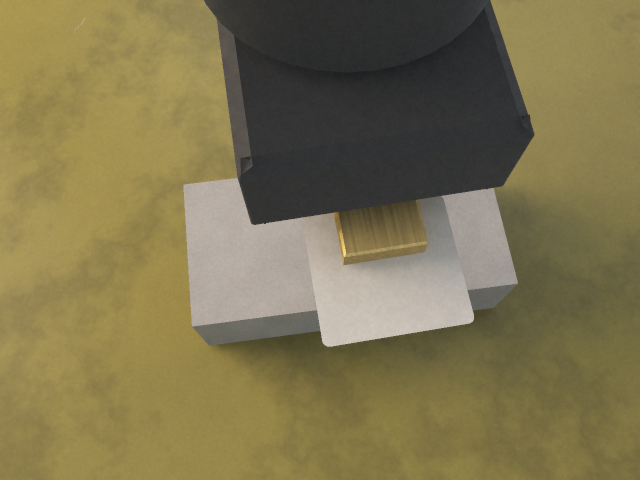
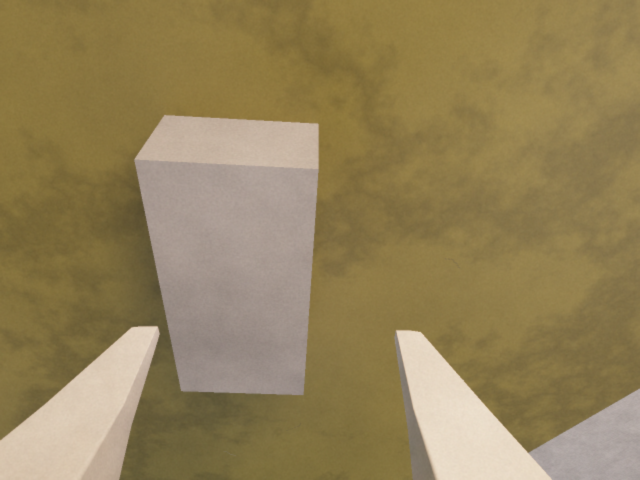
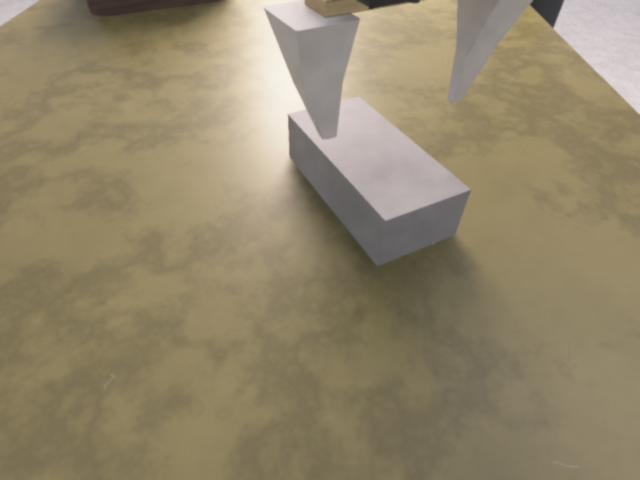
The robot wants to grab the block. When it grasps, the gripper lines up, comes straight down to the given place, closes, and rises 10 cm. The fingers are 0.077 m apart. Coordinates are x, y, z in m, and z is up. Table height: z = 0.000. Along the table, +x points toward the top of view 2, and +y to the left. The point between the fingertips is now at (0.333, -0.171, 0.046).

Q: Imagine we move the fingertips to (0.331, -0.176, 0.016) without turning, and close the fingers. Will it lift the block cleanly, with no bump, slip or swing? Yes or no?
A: No
